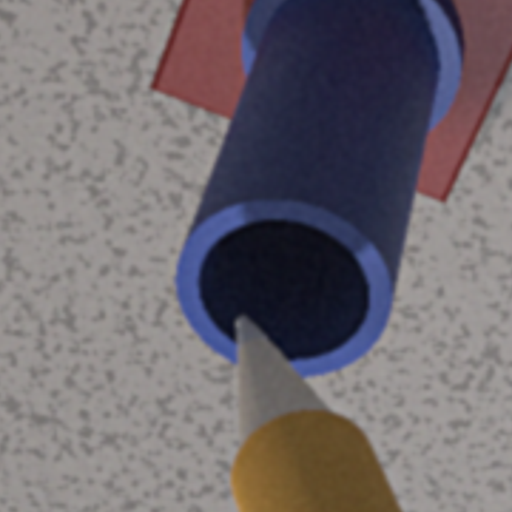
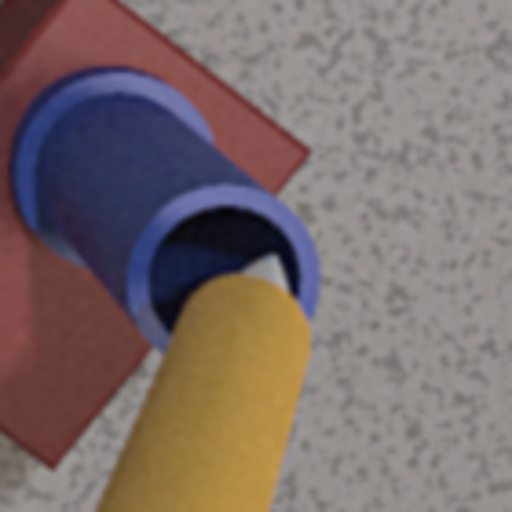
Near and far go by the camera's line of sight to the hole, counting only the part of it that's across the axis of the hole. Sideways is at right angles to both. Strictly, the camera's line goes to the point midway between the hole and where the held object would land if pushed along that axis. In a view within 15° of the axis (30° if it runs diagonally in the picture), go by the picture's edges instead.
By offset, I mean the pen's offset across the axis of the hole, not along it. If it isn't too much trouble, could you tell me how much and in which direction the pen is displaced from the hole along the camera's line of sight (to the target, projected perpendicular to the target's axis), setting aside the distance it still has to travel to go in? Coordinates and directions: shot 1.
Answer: 3.8 mm away from the camera

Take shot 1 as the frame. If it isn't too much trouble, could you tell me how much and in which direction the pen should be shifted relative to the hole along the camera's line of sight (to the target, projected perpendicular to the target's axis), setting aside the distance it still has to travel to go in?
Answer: 3.8 mm toward the camera

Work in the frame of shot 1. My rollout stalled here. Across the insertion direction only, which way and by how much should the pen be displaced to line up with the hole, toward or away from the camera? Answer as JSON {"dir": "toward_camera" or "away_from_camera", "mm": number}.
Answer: {"dir": "toward_camera", "mm": 3.8}

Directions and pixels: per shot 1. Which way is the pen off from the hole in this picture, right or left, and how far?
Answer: Left, 2.4 mm

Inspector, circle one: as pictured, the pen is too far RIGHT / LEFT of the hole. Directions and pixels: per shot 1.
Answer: Left

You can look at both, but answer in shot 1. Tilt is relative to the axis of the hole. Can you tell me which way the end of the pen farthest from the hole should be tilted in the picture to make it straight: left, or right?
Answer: Left

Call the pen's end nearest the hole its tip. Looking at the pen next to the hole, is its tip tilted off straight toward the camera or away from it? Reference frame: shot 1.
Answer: Its tip is tilted off away from the camera.

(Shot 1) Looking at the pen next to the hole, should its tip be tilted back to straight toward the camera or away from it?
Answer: Its tip should be tilted back toward the camera.
